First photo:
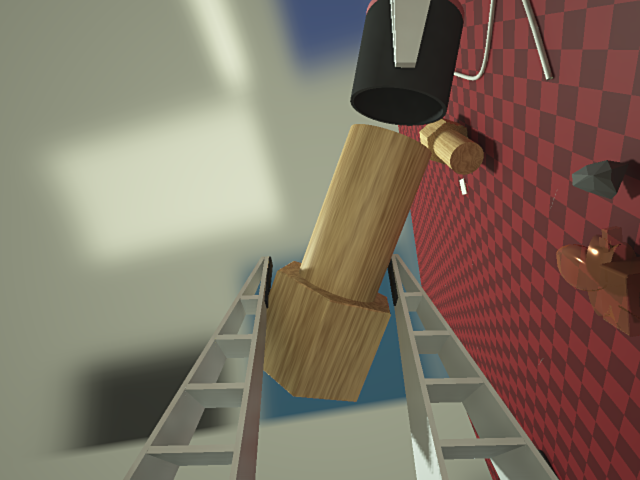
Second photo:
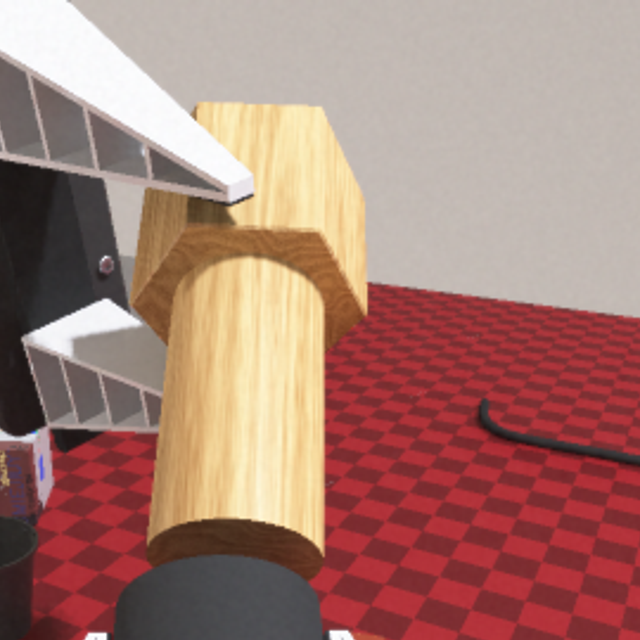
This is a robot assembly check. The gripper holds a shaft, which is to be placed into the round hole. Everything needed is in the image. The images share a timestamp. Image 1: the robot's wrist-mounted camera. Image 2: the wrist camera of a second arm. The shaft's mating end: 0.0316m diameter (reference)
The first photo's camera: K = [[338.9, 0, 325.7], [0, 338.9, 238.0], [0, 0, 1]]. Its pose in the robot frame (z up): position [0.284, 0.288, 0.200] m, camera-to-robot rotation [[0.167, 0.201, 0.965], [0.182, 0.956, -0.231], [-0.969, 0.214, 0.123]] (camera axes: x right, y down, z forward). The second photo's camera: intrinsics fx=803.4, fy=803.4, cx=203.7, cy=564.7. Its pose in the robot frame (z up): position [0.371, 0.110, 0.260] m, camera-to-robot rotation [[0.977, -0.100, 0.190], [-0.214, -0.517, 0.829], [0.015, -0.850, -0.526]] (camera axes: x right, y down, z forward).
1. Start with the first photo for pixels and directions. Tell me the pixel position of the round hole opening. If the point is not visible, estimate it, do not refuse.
(397,108)
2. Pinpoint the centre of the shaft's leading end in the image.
(390,141)
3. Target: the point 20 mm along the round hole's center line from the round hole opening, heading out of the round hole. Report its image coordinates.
(386,162)
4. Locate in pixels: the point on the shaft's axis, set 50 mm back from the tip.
(344,265)
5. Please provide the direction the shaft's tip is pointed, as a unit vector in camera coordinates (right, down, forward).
[0.34, -0.93, -0.11]
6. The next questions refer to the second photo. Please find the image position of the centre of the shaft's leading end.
(234,560)
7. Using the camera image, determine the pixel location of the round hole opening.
(217,614)
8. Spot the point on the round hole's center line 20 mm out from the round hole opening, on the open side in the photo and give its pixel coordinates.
(215,522)
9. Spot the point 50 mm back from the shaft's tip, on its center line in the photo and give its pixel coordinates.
(246,341)
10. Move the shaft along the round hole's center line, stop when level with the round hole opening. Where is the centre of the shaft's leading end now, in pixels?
(236,614)
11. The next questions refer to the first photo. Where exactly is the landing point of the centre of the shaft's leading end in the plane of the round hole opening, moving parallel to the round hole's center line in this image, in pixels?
(396,111)
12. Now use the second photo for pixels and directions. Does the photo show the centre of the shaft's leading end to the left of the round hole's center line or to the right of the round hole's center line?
right
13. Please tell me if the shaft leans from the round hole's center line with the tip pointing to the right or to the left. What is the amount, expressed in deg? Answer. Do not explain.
left, 4.7 degrees
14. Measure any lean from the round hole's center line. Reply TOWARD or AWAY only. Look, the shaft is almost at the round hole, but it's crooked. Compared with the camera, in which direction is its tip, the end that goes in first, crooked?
AWAY
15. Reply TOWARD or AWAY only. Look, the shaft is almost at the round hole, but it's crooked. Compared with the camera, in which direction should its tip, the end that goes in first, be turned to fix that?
TOWARD
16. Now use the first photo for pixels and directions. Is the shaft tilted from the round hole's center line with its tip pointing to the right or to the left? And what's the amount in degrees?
right, 10.1 degrees
